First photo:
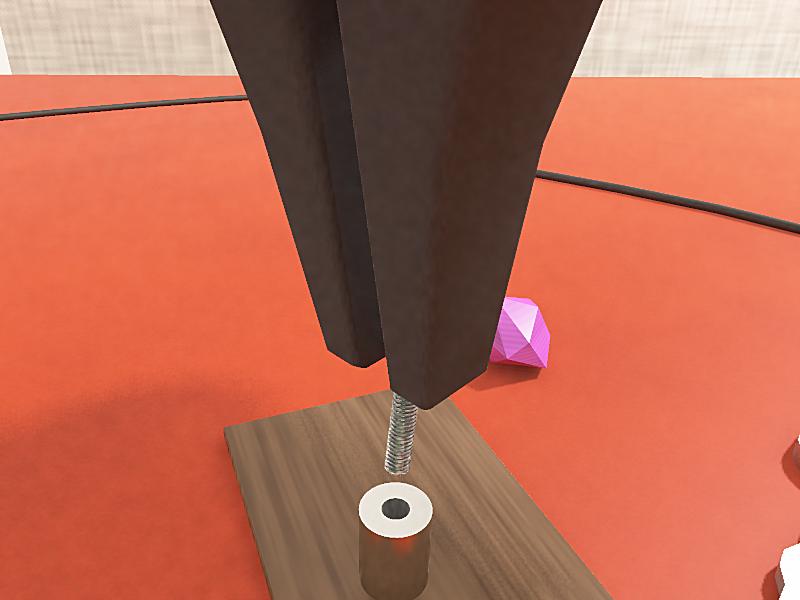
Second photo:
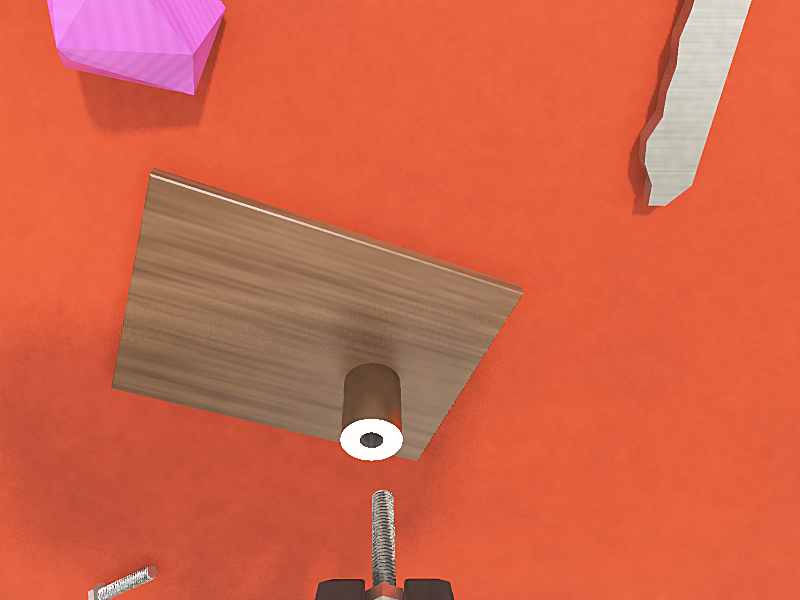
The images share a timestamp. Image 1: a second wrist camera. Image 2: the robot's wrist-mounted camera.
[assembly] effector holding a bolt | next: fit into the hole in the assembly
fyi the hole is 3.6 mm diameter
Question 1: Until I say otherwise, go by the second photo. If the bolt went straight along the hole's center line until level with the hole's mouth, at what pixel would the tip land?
(382, 447)
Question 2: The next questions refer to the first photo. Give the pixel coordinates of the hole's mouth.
(395, 508)
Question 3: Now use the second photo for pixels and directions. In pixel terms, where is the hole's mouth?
(371, 440)
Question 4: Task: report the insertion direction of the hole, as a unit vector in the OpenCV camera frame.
[-0.02, -0.61, 0.79]
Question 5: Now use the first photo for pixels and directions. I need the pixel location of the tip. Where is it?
(396, 467)
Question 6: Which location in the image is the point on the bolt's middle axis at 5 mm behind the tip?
(401, 431)
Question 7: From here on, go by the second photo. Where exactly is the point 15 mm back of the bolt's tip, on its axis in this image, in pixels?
(384, 593)
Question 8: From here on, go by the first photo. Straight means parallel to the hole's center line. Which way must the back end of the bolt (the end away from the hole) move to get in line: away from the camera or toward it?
Toward it
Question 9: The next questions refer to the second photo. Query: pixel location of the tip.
(382, 496)
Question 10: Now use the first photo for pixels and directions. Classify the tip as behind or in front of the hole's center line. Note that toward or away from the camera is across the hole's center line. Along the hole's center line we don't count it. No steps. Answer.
in front
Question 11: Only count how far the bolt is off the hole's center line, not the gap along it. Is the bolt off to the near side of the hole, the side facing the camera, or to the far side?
near
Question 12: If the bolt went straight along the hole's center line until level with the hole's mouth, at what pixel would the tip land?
(395, 522)
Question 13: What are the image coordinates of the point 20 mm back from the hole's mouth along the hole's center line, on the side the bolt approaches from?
(399, 375)
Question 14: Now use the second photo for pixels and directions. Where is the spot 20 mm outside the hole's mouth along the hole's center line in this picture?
(369, 565)
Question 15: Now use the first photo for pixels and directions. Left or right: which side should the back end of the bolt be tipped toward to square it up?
Left
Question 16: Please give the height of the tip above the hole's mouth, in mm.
9 mm
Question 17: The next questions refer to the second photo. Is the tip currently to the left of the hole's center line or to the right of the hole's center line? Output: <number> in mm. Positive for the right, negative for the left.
2
